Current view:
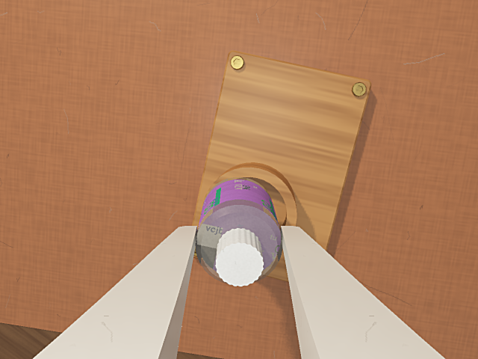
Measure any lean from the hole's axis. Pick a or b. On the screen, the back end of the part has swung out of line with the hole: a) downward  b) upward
a
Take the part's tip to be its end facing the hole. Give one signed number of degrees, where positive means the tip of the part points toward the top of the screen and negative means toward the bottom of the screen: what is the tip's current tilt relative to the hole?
6.9
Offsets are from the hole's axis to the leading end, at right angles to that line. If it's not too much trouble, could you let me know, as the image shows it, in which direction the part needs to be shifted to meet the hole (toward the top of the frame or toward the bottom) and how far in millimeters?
Toward the bottom of the frame, 4.9 mm
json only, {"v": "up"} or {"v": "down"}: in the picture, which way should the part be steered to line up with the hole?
{"v": "down"}
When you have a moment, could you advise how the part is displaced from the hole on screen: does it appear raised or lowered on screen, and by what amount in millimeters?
Raised, 4.9 mm
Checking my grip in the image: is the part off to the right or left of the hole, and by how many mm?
Left, 3.7 mm
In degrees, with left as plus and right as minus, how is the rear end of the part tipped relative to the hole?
-6.7°
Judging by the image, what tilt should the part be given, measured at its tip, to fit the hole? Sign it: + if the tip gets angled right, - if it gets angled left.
6.7°
